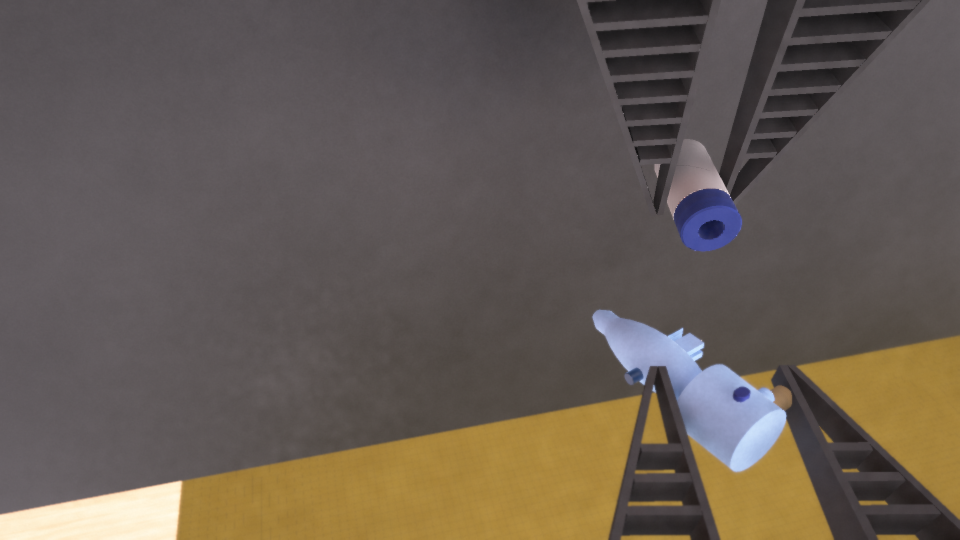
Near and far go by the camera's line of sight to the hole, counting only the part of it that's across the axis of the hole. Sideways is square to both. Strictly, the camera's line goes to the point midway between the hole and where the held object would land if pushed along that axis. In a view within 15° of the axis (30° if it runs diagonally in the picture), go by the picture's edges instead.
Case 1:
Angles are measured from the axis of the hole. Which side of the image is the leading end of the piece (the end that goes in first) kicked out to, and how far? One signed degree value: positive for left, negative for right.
32°
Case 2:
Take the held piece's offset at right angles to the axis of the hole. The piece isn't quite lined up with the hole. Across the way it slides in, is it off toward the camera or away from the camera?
away
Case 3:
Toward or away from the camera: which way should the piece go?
Toward the camera
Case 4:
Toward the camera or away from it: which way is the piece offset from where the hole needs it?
Away
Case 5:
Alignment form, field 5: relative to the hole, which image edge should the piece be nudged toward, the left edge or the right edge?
Right edge
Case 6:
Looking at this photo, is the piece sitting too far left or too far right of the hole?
It's sitting too far left.
